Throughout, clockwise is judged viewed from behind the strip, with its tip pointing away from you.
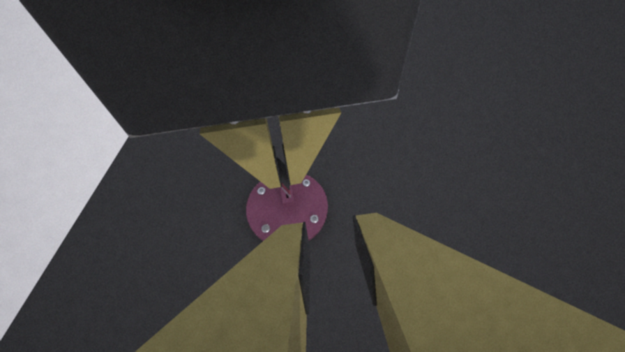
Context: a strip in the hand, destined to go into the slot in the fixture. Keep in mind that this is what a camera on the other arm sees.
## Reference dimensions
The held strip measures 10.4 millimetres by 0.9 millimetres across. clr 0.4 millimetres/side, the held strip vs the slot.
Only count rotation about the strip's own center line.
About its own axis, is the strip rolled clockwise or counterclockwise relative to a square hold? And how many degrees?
29.3 degrees counterclockwise
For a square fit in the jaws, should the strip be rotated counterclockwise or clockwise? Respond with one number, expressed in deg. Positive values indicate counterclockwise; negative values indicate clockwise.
-29.3
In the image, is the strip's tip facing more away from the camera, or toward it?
away
